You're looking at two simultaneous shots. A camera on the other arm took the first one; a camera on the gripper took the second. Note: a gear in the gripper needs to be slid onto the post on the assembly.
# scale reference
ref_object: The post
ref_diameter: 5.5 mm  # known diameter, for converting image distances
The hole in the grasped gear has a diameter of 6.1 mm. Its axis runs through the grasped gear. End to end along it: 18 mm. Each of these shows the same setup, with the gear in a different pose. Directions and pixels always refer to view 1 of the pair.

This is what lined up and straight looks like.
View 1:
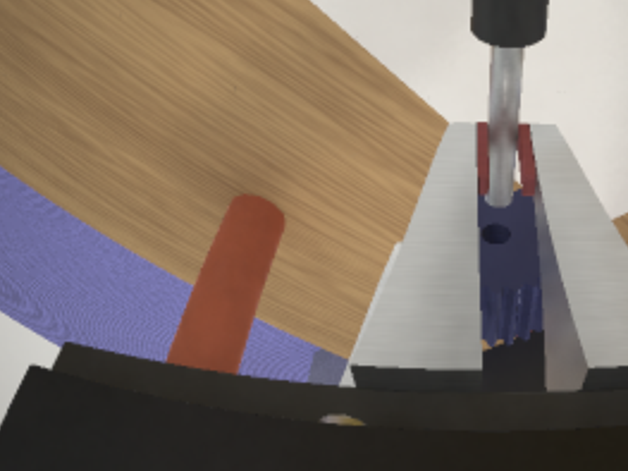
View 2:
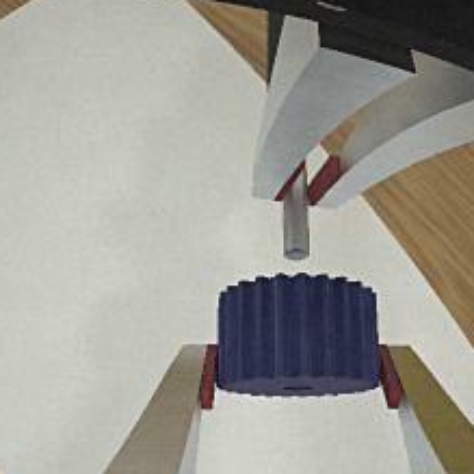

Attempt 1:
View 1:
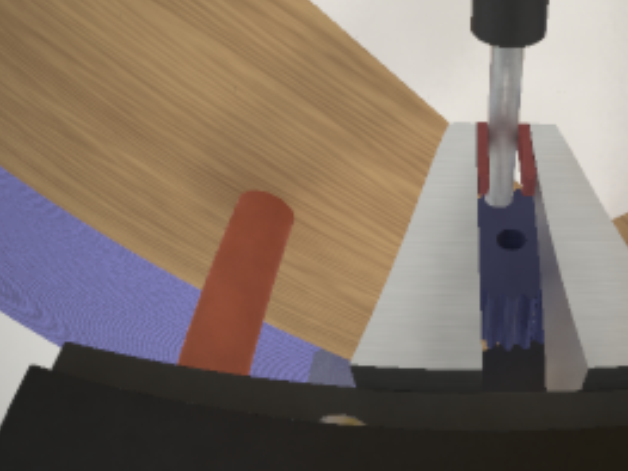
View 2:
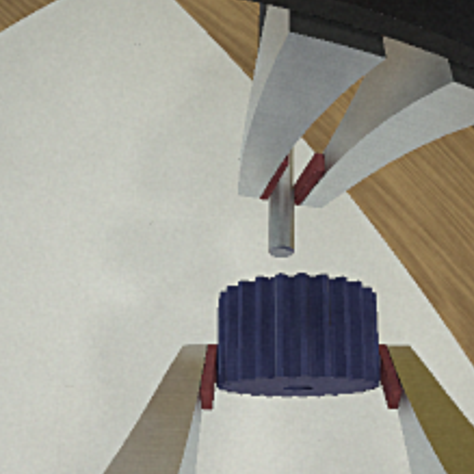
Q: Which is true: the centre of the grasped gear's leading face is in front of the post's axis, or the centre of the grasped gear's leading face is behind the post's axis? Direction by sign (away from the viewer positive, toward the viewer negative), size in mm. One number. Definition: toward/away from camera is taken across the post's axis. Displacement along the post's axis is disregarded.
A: -0.6

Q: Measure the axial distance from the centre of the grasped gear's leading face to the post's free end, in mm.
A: 10.2

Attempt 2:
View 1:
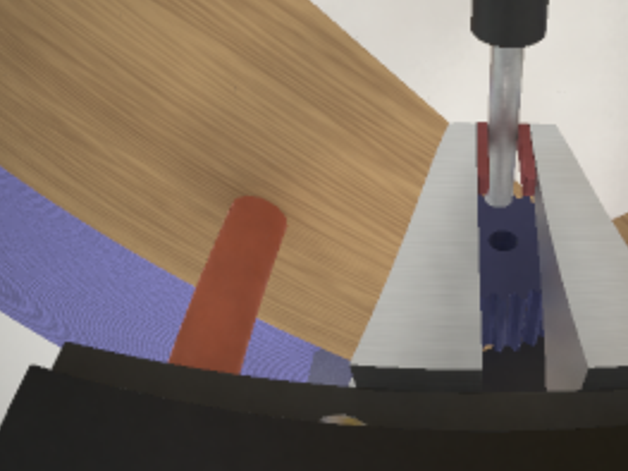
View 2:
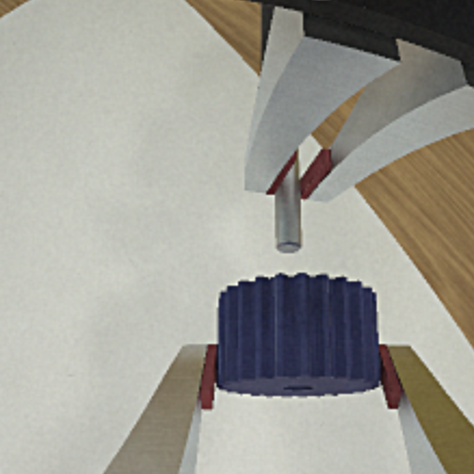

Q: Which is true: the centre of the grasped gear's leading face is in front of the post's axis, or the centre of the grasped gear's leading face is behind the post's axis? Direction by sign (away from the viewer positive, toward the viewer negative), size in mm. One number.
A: -0.2

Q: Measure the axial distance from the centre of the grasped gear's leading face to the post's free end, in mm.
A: 11.1

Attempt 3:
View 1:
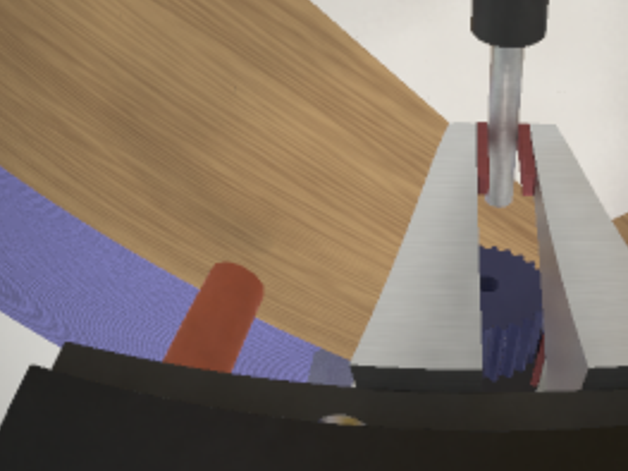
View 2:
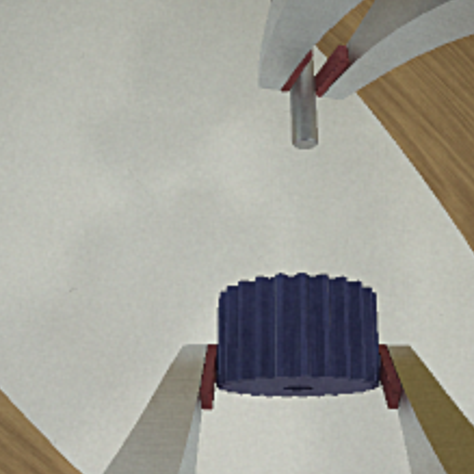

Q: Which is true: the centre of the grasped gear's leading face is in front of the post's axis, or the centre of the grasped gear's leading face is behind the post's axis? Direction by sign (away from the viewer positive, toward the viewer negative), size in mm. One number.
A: +5.1

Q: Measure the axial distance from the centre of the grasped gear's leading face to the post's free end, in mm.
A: 31.8
